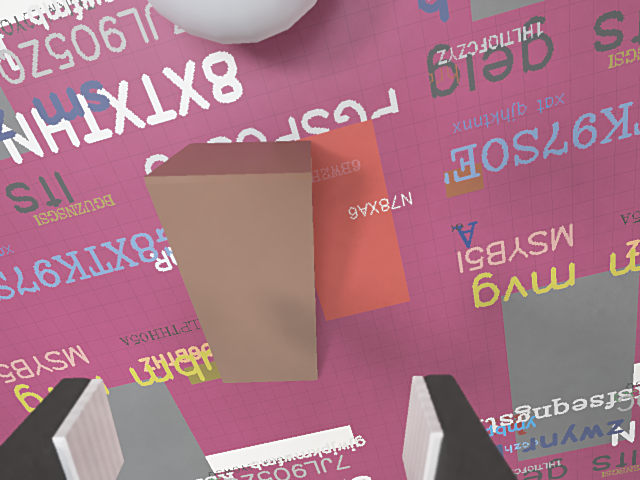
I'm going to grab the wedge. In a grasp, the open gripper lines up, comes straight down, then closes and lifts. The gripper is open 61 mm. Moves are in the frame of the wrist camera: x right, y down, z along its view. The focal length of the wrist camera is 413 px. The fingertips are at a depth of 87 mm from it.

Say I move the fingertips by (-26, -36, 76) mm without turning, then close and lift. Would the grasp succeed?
No

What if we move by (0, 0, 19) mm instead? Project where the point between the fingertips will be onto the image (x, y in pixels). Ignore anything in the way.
(272, 386)
